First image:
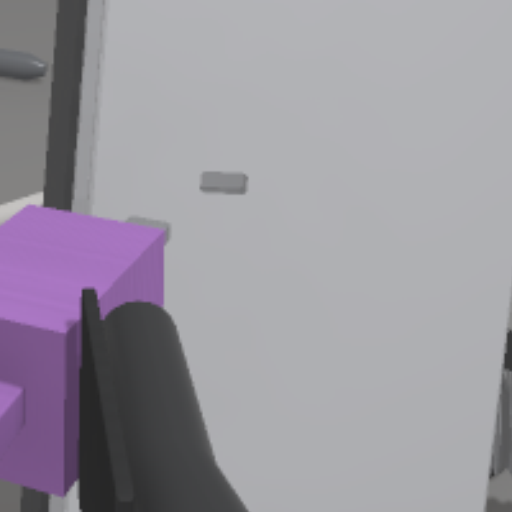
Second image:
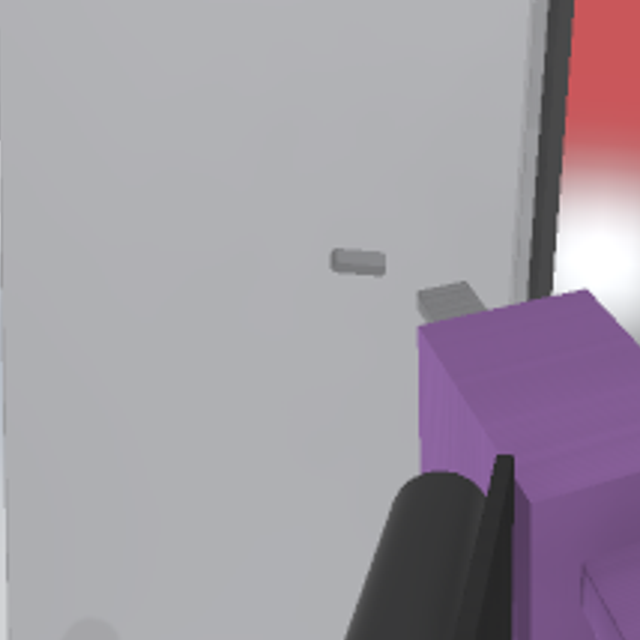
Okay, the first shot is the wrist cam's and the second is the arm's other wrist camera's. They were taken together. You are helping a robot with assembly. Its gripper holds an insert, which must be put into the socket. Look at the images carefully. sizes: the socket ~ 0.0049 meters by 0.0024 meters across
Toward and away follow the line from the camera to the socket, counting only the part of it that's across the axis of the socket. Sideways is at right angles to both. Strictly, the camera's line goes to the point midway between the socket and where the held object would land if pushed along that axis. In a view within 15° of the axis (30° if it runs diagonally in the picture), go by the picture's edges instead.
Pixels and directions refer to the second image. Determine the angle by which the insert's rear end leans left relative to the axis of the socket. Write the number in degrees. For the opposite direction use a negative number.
-25
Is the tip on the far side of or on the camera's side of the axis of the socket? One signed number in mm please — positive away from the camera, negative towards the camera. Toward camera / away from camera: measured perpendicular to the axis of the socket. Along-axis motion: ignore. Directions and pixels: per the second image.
-4.7
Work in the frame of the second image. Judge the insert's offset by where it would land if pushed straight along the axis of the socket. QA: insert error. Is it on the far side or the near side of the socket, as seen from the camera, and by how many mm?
Near side, 4.7 mm
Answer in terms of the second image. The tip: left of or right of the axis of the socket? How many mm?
7.7 mm right
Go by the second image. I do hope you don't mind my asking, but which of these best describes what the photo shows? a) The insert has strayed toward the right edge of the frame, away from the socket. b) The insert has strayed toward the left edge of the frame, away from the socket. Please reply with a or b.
a
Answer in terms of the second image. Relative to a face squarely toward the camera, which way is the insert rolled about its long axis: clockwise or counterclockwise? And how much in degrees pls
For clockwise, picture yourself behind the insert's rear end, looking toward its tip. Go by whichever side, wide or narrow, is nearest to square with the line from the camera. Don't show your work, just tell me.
30° clockwise
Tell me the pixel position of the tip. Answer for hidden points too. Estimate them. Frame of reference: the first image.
(150, 227)
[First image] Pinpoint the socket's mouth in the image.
(224, 183)
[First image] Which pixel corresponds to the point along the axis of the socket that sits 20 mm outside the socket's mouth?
(267, 262)
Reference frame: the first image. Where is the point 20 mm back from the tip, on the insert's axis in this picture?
(70, 307)
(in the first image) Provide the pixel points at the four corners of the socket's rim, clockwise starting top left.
(201, 170), (248, 173), (246, 195), (199, 192)
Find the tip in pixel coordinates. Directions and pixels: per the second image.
(441, 295)
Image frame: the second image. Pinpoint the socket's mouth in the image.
(358, 262)
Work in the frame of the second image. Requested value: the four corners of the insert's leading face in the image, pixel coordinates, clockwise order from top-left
(416, 290), (466, 280), (466, 299), (416, 310)
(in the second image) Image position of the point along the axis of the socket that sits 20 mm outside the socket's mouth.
(295, 386)
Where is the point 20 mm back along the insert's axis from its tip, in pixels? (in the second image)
(531, 422)
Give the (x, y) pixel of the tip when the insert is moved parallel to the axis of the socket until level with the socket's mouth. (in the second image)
(458, 249)
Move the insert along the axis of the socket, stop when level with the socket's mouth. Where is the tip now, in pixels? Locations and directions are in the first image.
(139, 196)
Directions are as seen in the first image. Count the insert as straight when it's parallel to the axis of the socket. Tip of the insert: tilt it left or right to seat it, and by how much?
Left by 25°
